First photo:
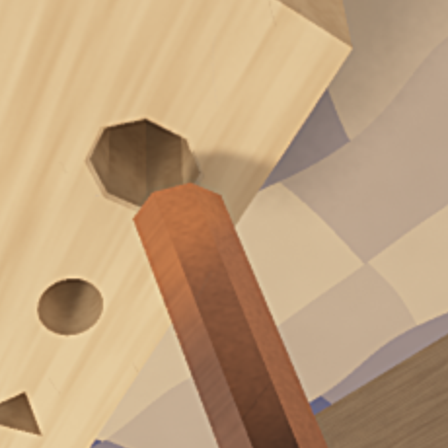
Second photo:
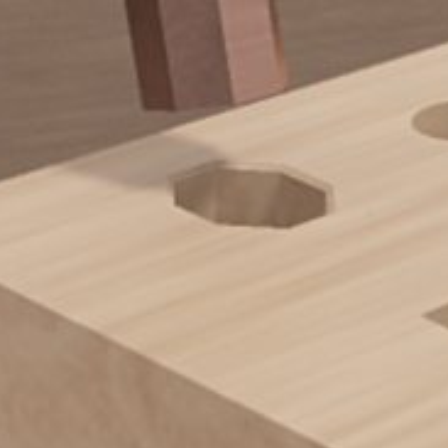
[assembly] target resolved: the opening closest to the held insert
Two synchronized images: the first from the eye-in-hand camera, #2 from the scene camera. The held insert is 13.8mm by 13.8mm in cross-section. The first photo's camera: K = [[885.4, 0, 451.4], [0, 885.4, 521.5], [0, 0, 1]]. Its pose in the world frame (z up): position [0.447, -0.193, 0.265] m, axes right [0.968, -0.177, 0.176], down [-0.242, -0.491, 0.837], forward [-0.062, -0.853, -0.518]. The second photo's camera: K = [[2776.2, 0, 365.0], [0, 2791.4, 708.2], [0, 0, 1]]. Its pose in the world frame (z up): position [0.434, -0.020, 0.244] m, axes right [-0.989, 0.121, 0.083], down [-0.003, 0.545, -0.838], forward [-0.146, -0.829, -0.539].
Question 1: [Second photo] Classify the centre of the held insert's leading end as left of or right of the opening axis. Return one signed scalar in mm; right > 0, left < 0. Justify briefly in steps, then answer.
Tip at x=215, y=95, opening at x=251, y=193
Gap along the axis ≈ 8.2 mm
Pushed straight in, it lands at x=211, y=175
Its miss has a component of 41.0 px left
Scale that way ≈ 10.1 px/mm
Offset = 41.0 / 10.1 = 4.1 mm
So: -4.1

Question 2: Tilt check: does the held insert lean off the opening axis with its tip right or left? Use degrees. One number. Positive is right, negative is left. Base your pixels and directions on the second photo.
13

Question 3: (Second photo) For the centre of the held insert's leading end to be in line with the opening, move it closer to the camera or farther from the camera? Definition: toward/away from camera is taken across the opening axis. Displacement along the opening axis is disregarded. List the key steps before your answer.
The second photo: tip at x=215, y=95, opening at x=251, y=193
The first photo: tip at x=181, y=219, opening at x=145, y=168
Let g be the gap along the axis, d the offset away from the second photo's camera, and s the offset to the right in the second photo
s ≈ -4.1 mm
In the second photo it looks 9.1 mm out along the axis: 0.92 g + 0.38 d = 9.1
In the first photo it looks 6.7 mm out along the axis: 0.59 g + 0.75 d + 0.29 s = 6.7
Solving: g = 8.2 mm, d = 4.1 mm
So: closer

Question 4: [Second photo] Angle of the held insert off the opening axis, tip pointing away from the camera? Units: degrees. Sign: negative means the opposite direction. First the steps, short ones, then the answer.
If it were straight, the held insert would be seen about 69° from end-on
It's seen about 82° from end-on
Its rear end leans 82 - 69 = 13° farther from the camera, so its tip points closer to the camera
So: -13
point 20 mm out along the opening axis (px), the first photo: x=145, y=255
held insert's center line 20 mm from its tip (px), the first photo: x=221, y=320
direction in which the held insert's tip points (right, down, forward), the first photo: [-0.40, -0.86, 0.32]
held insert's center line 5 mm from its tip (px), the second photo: x=207, y=44
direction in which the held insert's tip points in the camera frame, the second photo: [0.14, 0.92, 0.36]
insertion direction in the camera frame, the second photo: [-0.08, 0.84, 0.54]
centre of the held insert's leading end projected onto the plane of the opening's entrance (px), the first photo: x=180, y=185

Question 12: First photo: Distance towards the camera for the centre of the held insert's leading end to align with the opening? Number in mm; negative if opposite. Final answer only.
2.5

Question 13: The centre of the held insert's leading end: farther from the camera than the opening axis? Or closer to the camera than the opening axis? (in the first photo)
farther

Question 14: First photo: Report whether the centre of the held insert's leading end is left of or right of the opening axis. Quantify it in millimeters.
5.2 mm right

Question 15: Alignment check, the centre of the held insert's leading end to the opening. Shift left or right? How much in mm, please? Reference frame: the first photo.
5.2 mm left
